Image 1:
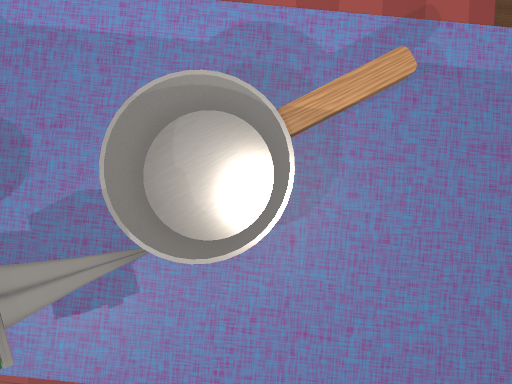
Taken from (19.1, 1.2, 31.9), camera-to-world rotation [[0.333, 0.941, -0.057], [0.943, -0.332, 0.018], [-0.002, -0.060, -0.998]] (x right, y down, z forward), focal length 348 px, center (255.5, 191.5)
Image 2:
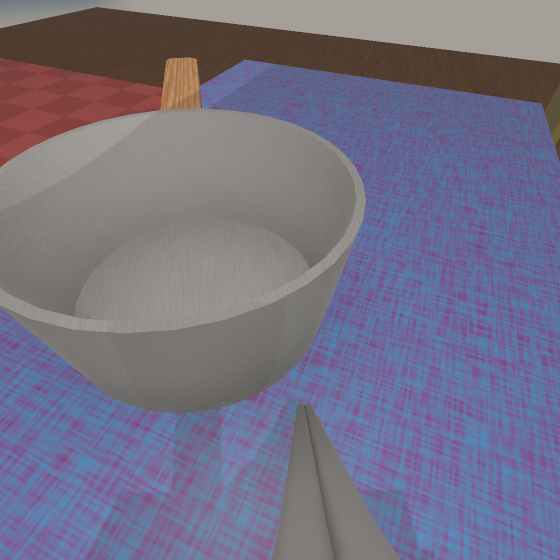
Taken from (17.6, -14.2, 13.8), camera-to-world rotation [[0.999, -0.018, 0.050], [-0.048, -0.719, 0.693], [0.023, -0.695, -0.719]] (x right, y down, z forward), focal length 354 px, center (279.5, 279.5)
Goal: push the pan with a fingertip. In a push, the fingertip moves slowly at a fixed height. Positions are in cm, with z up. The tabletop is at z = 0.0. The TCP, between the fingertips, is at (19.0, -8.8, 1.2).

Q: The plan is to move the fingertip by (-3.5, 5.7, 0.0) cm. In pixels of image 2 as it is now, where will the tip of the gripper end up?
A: (218, 298)

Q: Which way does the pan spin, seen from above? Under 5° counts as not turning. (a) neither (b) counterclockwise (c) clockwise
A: a
